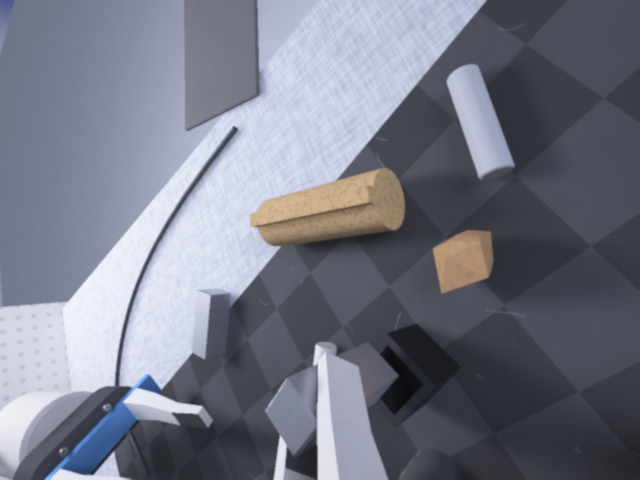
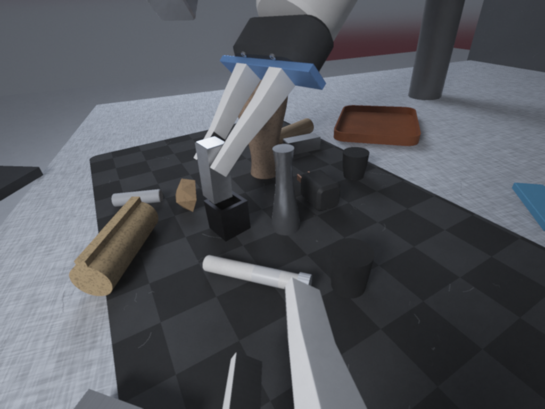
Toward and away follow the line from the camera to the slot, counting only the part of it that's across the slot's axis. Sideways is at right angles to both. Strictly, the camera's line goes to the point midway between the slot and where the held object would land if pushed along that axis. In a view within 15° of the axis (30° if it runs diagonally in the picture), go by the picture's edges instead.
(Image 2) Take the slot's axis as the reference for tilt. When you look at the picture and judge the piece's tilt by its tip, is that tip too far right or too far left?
The tip is too far left.

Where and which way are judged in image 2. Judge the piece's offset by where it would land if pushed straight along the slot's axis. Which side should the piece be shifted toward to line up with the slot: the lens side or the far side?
the far side

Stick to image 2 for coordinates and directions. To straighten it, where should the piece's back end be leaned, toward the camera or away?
It should be leaned away from the camera.

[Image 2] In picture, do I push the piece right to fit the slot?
Yes

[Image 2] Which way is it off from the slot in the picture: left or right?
Left
